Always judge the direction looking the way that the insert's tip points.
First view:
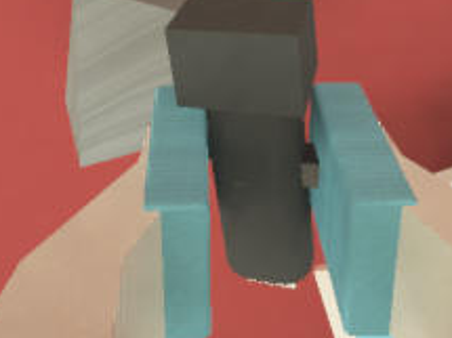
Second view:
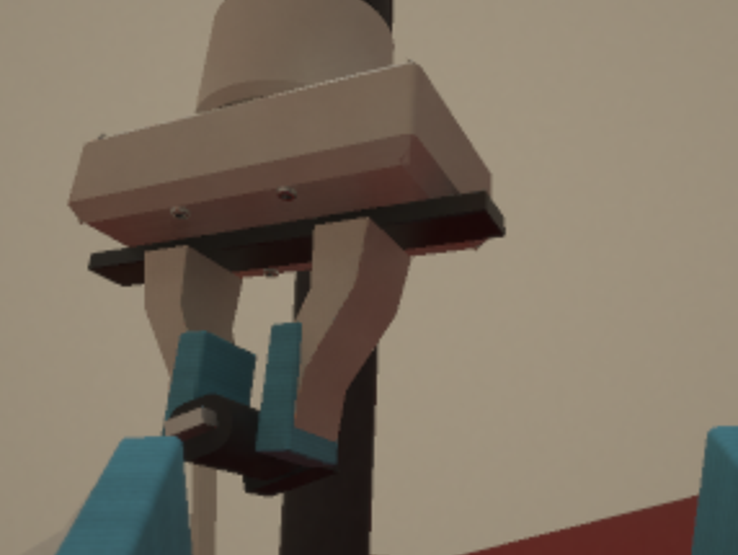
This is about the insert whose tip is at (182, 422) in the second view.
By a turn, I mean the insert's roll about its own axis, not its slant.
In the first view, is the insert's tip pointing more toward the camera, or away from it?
away

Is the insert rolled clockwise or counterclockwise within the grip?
clockwise

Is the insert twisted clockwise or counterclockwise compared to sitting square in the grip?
clockwise
